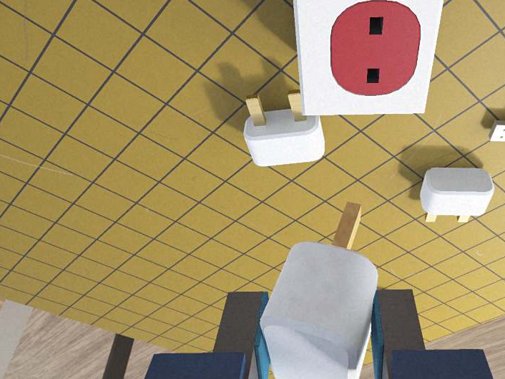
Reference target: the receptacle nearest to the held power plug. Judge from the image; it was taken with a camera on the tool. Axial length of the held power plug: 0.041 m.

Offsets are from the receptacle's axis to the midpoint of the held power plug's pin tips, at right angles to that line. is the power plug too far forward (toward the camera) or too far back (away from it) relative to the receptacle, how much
too far back, 10.5 mm

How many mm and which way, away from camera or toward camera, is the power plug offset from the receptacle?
10.5 mm away from the camera.

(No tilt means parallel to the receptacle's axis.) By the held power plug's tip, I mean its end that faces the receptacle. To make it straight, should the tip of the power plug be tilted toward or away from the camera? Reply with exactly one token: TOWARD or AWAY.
TOWARD

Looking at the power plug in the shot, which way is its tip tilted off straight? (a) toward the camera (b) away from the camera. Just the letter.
b

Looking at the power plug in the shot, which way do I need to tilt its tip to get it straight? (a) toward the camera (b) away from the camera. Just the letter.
a

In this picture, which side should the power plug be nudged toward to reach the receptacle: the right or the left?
It should be nudged toward the right.

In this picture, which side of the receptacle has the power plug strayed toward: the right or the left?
It has strayed toward the left.

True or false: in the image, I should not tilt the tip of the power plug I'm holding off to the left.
False

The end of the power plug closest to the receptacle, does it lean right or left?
It leans right.
